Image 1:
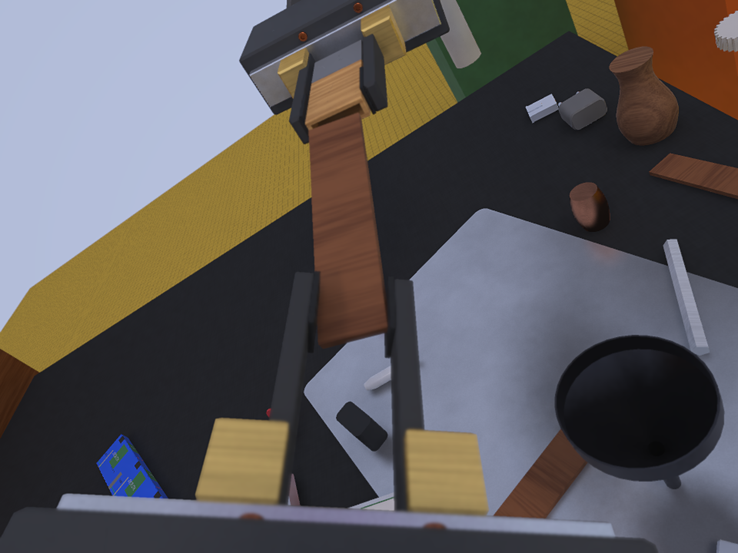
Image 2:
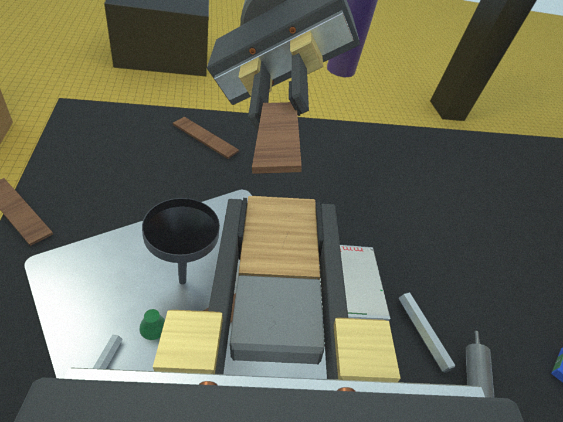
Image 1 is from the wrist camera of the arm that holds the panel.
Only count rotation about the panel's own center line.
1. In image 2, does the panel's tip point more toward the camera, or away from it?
toward
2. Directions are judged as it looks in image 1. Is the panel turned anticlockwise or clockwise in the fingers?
anticlockwise
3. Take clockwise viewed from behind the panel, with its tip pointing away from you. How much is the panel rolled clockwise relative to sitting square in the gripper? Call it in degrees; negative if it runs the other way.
-24
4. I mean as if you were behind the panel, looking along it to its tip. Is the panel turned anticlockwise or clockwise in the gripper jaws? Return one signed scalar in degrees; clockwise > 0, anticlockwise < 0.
-24
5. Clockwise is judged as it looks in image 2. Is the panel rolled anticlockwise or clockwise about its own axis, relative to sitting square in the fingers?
clockwise
